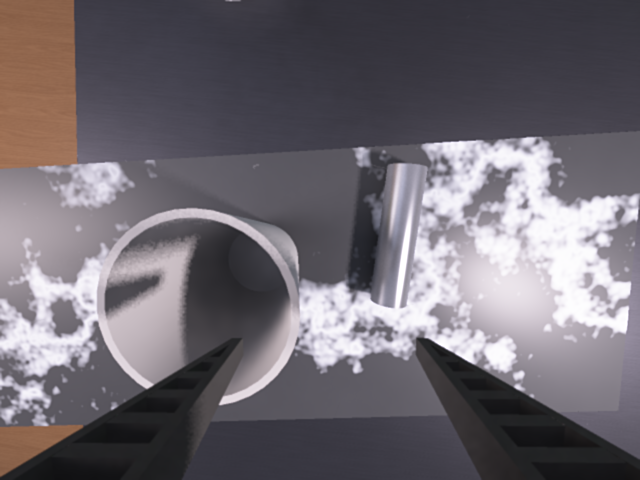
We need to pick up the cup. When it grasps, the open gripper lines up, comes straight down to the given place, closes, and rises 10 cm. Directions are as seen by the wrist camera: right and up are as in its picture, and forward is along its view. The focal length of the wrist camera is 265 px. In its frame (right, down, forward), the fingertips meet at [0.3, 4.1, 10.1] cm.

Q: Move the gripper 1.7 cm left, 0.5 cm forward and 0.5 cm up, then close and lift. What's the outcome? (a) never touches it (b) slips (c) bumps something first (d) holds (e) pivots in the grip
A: a

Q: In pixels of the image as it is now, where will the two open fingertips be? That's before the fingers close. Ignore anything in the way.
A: [205, 329] and [369, 329]

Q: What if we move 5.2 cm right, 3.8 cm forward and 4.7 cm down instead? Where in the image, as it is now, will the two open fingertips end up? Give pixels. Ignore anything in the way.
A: [361, 405] and [488, 406]

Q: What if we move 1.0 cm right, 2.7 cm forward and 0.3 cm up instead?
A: [278, 318] and [415, 317]

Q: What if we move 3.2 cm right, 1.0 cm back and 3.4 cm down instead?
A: [326, 454] and [520, 456]

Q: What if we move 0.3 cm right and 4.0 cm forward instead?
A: [269, 316] and [393, 316]

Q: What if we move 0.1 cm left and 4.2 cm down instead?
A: [241, 455] and [413, 457]

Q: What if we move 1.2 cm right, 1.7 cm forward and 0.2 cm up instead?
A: [281, 326] and [429, 326]
